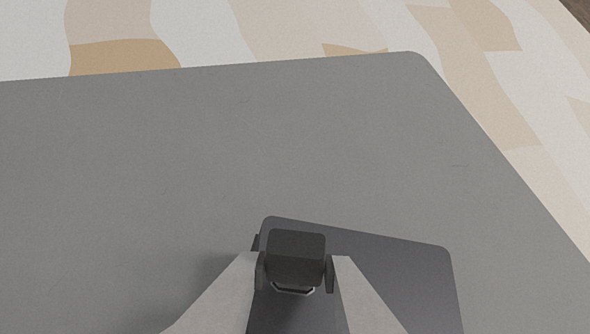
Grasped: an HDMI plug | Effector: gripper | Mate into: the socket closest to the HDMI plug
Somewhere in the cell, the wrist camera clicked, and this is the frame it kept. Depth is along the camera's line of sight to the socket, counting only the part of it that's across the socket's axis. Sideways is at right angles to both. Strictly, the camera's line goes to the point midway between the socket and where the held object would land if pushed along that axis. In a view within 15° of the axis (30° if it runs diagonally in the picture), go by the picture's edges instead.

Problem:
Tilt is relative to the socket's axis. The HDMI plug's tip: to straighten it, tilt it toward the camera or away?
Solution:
Toward, by 6°.
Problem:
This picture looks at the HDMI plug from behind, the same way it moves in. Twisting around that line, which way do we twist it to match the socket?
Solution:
Counterclockwise.
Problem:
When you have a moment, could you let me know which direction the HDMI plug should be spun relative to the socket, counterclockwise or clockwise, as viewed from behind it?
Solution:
Counterclockwise
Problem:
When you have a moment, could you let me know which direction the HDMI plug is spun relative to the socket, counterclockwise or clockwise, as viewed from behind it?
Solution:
Clockwise
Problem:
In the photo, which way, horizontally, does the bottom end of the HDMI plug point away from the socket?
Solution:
Right
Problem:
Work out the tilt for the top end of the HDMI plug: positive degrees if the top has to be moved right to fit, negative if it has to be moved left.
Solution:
+10°
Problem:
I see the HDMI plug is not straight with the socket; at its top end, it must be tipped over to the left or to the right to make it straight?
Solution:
It must be tipped to the right.
